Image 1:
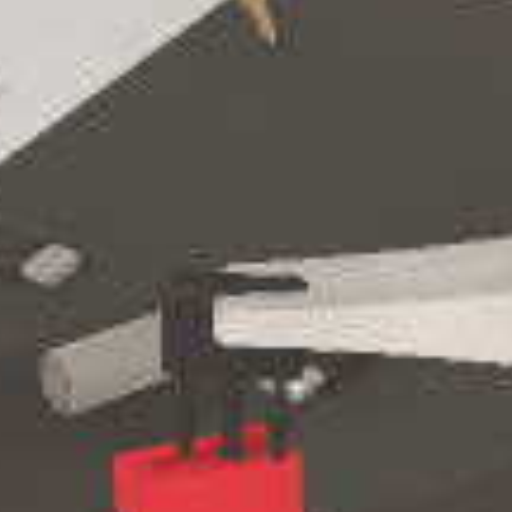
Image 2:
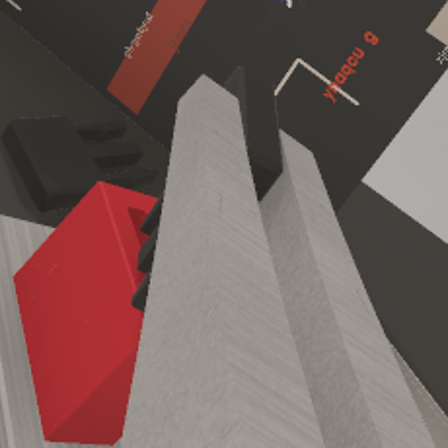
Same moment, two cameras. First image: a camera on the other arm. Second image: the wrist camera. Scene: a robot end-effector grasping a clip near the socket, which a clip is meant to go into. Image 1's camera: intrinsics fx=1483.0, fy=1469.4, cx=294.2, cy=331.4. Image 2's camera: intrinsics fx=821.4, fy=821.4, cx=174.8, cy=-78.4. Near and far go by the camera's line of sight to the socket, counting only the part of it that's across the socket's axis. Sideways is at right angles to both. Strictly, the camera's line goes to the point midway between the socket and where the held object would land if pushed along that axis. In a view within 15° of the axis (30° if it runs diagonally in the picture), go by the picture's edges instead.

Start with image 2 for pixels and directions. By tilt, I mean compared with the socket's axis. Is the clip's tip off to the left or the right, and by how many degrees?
The right, 6°
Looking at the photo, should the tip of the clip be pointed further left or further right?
It should be pointed further left.
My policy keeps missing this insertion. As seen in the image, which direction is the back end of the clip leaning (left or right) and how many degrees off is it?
Left, 6 degrees
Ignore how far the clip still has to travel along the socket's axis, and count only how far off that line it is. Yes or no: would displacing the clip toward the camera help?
No
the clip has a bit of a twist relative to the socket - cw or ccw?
cw
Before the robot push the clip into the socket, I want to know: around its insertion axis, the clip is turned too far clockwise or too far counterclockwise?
Too far clockwise
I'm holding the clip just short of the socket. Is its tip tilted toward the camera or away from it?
Away from the camera.
